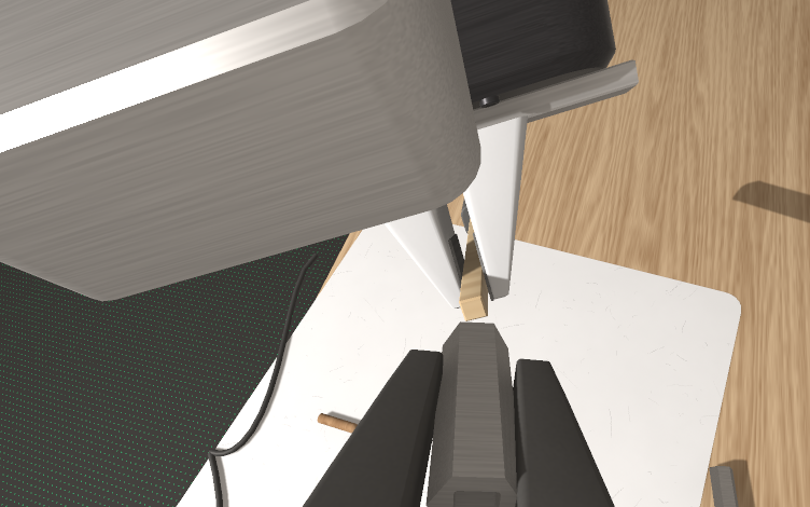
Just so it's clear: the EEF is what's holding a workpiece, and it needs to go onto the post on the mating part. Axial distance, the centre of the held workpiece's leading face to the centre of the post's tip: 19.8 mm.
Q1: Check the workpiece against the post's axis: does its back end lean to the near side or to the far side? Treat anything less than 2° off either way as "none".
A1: none
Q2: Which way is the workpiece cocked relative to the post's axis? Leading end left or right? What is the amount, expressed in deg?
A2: 2° left
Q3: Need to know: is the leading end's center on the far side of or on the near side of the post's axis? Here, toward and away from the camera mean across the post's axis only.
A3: near side
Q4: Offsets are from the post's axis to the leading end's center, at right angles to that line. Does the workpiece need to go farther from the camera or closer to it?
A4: Farther from the camera, by 1 mm.
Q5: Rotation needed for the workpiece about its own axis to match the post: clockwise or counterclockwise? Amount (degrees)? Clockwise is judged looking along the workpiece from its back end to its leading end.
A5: 20° counterclockwise
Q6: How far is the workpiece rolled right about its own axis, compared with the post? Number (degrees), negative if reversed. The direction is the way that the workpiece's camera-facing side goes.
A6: 20
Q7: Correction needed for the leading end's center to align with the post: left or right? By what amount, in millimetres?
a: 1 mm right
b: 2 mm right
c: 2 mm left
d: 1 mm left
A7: d
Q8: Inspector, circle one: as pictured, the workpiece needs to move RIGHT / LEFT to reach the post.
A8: Left
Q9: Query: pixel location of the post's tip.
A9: (473, 309)
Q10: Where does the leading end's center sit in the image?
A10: (475, 346)
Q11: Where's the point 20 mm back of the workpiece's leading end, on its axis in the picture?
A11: (475, 406)
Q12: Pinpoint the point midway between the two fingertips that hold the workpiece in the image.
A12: (478, 373)
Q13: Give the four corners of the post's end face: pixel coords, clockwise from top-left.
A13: (460, 303), (480, 298), (486, 315), (466, 320)
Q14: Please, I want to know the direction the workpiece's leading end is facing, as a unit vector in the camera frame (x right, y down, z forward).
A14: [-0.01, -0.51, 0.86]
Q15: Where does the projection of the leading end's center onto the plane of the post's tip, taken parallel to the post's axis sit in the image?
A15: (477, 304)
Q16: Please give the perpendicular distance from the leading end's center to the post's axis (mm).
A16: 2
